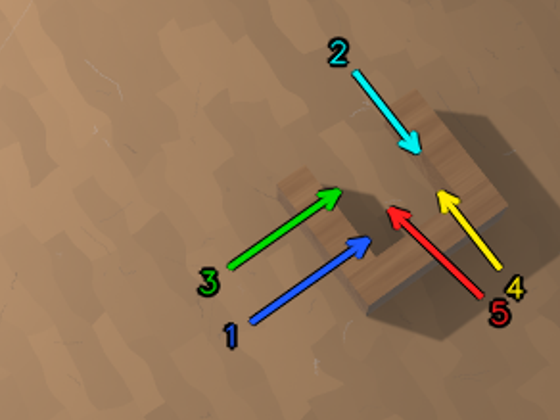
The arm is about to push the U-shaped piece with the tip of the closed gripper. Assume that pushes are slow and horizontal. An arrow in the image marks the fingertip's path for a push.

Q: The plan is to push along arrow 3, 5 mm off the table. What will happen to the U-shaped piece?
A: It slides, and turns clockwise by about 20° (seen from above).
